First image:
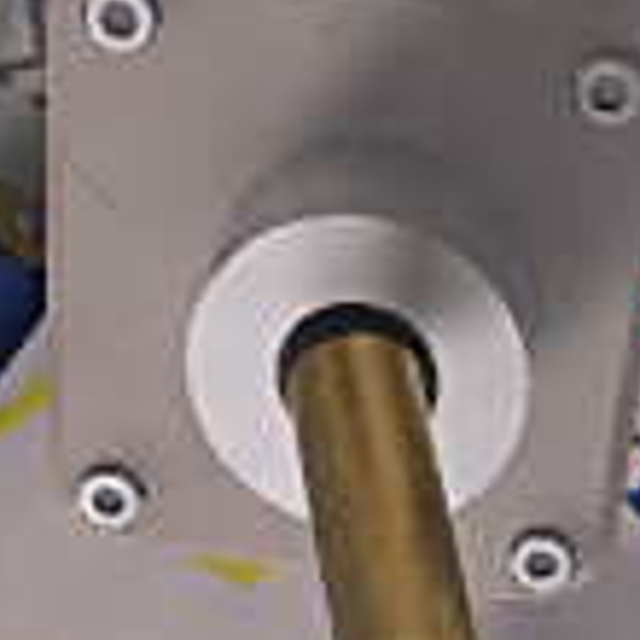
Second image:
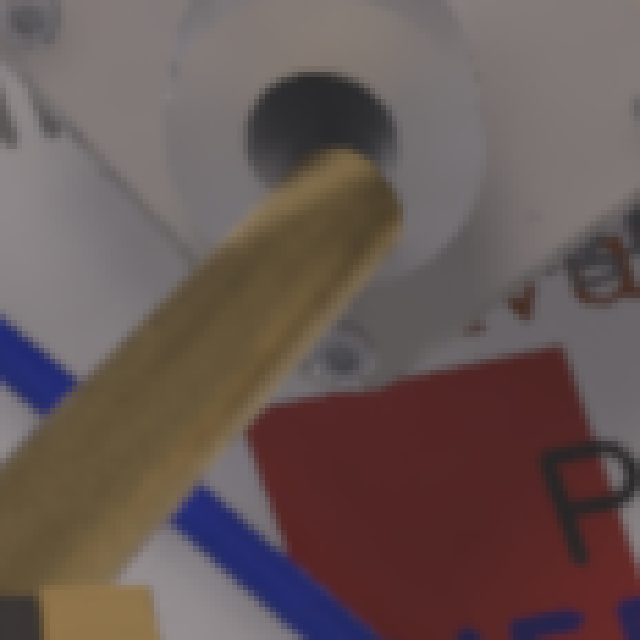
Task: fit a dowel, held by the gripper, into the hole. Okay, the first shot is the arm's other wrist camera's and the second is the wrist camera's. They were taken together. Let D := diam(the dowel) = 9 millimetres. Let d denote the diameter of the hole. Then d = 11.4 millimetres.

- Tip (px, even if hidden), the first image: (352, 380)
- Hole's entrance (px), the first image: (357, 379)
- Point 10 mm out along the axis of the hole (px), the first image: (339, 452)
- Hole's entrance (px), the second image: (321, 142)
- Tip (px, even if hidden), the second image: (347, 204)
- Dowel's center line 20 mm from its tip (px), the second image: (233, 329)
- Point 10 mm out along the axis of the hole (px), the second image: (320, 204)
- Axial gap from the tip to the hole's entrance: 5 mm
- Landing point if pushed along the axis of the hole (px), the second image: (347, 171)
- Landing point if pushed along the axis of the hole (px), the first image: (361, 341)

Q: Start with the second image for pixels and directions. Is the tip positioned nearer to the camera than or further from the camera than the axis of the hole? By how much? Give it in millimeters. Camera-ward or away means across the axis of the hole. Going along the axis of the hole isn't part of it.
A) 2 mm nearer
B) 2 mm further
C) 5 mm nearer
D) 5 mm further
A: B

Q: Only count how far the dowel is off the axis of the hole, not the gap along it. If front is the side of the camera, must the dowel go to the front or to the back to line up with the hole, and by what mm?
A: To the front, 2 mm.

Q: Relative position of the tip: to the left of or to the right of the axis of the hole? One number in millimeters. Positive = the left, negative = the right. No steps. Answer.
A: -2

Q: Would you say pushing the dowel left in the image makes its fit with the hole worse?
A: No

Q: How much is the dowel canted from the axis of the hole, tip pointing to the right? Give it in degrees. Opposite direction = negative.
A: 22

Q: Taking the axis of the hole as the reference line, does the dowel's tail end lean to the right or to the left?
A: Left

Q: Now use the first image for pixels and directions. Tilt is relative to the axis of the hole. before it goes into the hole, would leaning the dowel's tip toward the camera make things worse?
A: yes

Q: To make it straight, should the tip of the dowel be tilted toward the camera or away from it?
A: The tip should be tilted 12° away from the camera.
